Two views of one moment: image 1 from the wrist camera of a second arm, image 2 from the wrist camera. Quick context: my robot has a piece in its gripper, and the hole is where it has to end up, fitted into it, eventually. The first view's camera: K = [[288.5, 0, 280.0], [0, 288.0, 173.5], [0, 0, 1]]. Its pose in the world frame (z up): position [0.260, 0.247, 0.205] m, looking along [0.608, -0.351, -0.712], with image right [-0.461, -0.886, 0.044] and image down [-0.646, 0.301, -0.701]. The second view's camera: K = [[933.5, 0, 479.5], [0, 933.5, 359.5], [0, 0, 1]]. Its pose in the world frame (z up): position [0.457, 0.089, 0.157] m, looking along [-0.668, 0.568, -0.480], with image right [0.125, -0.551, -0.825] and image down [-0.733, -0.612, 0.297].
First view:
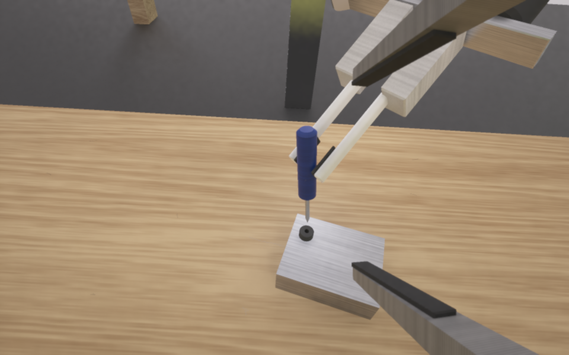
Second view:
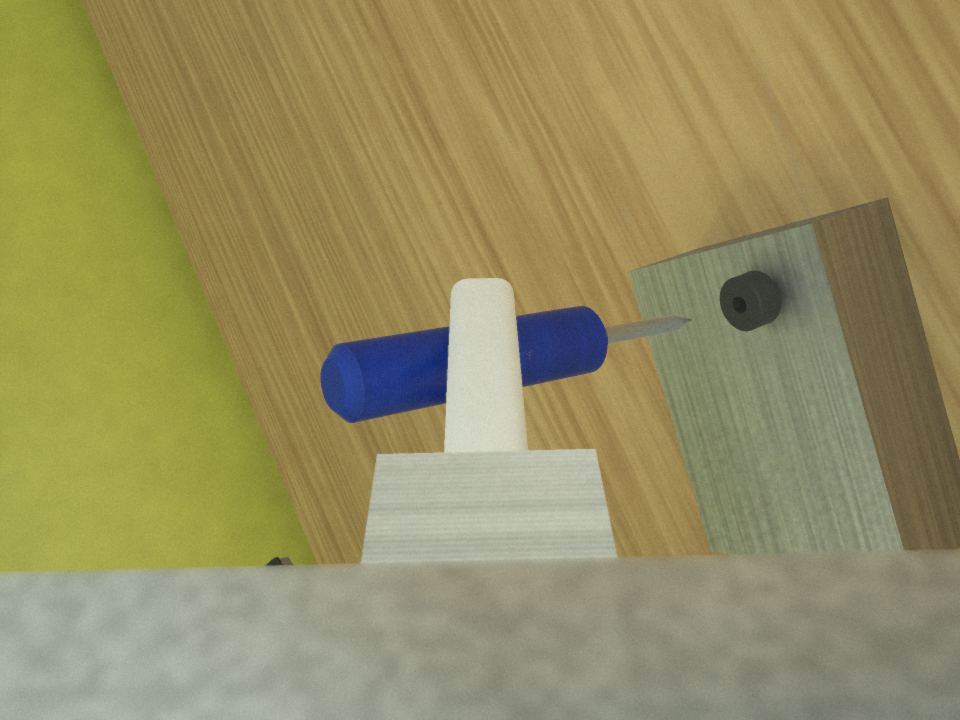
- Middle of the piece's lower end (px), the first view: (307, 222)
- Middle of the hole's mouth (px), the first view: (306, 231)
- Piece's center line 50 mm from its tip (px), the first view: (306, 164)
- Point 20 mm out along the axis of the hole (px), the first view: (309, 214)
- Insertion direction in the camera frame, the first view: [-0.04, 0.70, 0.71]
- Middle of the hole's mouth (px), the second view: (739, 305)
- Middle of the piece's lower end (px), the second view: (690, 319)
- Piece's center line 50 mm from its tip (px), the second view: (470, 360)
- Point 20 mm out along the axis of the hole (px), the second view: (662, 334)
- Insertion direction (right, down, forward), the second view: [0.83, -0.30, 0.48]
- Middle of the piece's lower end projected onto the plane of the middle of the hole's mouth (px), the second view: (734, 302)
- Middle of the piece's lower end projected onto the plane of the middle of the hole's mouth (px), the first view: (305, 231)
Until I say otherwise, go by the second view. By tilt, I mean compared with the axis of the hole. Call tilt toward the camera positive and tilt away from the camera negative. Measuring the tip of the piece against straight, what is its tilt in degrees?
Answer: -6°
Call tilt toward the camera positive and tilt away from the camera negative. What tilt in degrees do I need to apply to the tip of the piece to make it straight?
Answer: +6°
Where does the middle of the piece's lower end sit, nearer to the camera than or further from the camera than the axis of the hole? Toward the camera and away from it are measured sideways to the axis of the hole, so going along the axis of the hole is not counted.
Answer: Further
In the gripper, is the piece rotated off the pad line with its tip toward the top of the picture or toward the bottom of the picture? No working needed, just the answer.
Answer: Down
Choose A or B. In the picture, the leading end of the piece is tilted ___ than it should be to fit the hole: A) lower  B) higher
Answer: A
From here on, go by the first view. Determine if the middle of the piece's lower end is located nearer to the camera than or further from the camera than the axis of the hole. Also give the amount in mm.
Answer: Nearer, 0.9 mm
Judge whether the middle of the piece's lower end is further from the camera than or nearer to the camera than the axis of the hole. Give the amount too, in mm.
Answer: Nearer, 0.9 mm
